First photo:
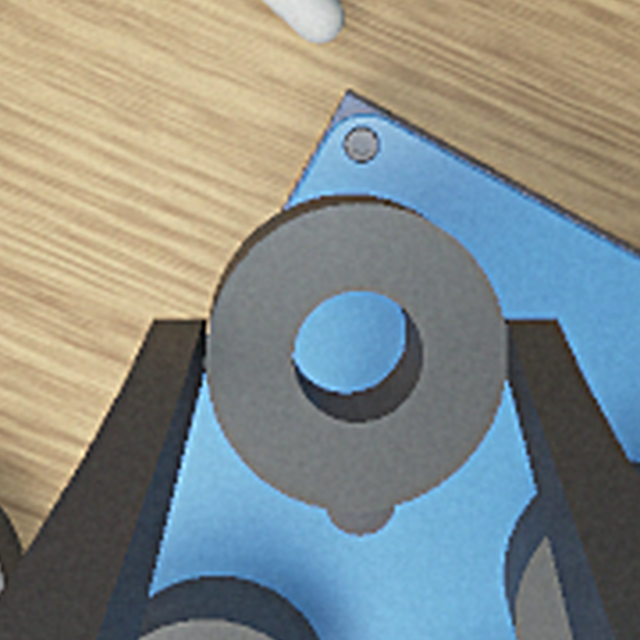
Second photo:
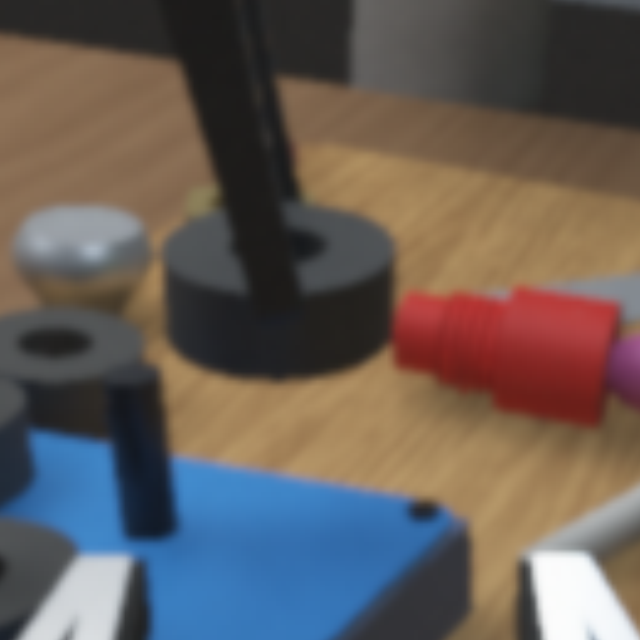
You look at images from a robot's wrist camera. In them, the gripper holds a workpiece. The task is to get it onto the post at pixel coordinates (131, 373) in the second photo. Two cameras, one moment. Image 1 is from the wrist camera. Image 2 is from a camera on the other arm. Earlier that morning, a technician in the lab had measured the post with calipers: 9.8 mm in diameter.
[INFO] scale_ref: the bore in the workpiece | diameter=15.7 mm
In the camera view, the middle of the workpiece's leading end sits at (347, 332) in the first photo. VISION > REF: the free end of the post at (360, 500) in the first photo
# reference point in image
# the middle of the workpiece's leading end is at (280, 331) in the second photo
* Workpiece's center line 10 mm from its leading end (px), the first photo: (354, 348)
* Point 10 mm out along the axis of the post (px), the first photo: (360, 531)
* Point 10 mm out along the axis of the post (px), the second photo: (124, 314)
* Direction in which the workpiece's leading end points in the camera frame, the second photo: [0.00, 0.87, 0.50]
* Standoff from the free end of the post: 5.0 mm
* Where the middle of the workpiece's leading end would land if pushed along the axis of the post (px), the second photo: (282, 360)
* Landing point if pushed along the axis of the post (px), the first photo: (347, 323)
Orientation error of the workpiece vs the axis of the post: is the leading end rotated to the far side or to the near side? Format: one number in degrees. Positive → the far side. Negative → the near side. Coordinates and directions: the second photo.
6
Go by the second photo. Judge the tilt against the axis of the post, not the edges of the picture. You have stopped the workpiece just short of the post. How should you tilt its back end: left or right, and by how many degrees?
Left, 2°
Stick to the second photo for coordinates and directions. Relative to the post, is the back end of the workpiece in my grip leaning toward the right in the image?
Yes
